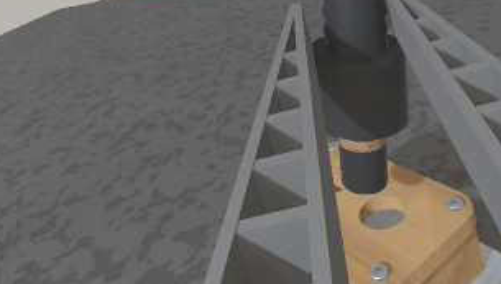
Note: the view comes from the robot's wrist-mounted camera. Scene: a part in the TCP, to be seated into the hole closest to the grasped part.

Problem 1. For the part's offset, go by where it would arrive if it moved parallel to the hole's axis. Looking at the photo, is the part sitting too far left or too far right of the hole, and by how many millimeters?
Too far left, 2.4 mm
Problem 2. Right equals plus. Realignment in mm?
2.4 mm
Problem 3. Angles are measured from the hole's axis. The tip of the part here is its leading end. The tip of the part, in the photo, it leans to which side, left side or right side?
left
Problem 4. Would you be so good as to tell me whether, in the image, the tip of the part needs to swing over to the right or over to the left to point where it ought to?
It needs to swing 10.9° over to the right.
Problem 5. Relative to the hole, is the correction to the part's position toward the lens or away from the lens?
Away from the lens
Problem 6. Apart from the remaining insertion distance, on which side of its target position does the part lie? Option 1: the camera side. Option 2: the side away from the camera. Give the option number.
1
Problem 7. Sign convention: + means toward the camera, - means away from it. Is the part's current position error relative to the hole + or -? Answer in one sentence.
The error is +.
